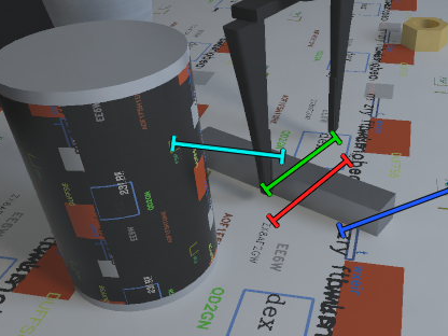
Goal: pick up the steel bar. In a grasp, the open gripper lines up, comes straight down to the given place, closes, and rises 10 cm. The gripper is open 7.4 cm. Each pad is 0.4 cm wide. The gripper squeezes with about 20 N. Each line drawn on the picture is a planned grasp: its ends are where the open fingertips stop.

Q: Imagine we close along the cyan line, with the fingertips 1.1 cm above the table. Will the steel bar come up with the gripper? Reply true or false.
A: false
